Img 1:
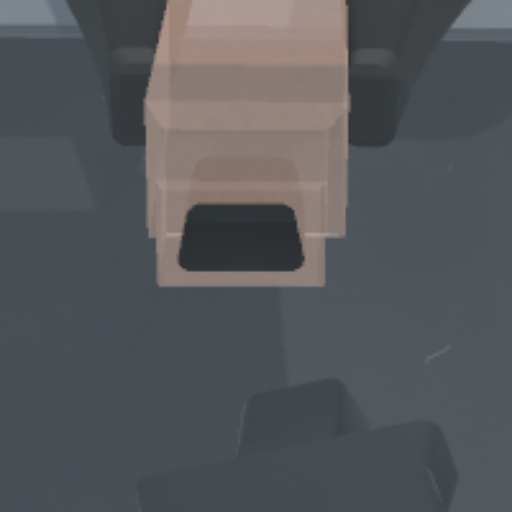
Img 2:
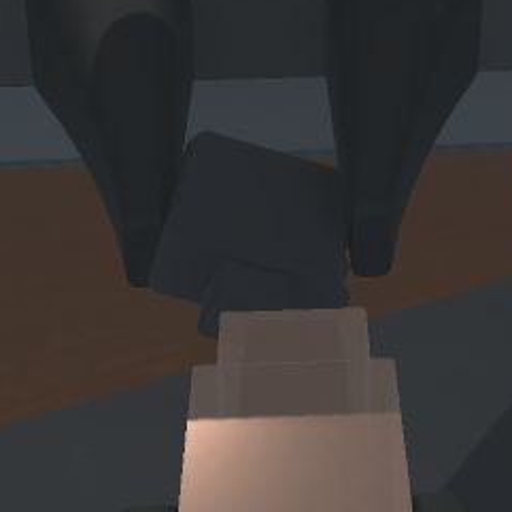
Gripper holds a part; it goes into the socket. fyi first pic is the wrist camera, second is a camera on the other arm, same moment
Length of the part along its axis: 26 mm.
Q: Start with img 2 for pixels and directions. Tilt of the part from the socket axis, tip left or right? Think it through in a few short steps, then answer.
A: Tip at [244, 325]
20 mm back along its center line: [261, 201]
If it were straight, that would be at [250, 189]
The difference has a component of 10.7 px right
At about 9.79 px/mm, that's 10.7 / 9.79 = 1.1 mm
Its tail end leans asin(1.1 / 20) = 3° that way, so its tip points left
Answer: Left

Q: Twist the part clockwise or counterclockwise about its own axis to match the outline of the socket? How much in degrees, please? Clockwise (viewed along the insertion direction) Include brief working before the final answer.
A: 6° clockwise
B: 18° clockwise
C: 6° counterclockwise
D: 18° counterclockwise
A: Across its tip, its midline runs from [203, 313] to [285, 336]
Matched to the socket, that would run from [201, 325] to [287, 325]
So it's rolled about 18° counterclockwise
Answer: B

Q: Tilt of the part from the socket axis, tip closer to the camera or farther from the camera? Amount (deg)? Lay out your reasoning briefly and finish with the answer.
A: Tip at [244, 325]
20 mm back along its center line: [261, 201]
If it were straight, that would be at [250, 189]
The difference has a component of 11.7 px farther from the camera
At about 8.21 px/mm, that's 11.7 / 8.21 = 1.4 mm
Its tail end leans asin(1.4 / 20) = 4° that way, so its tip points closer to the camera
Answer: 4° closer

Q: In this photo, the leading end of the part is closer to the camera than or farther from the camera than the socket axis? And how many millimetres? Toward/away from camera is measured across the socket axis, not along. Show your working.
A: Img 2: tip at [244, 325], socket at [293, 348]
Img 1: tip at [302, 412], socket at [240, 237]
Let g be the gap along the axis, d the offset away from img 2's camera, and s the offset to the right in img 2
s ≈ -4.0 mm
In img 2 it looks 2.0 mm out along the axis: 0.67 g - 0.74 d - 0.02 s = 2.0
In img 1 it looks 9.7 mm out along the axis: 0.6 g + 0.8 d + 0.09 s = 9.7
Solving: g = 9.2 mm, d = 5.7 mm
Answer: 5.7 mm farther

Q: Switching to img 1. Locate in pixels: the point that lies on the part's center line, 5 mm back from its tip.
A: [296, 483]

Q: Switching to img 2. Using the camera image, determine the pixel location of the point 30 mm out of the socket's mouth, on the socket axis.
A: [291, 137]

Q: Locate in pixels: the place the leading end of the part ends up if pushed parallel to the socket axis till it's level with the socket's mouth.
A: [240, 405]

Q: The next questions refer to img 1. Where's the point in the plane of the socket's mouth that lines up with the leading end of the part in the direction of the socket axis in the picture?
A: [305, 308]
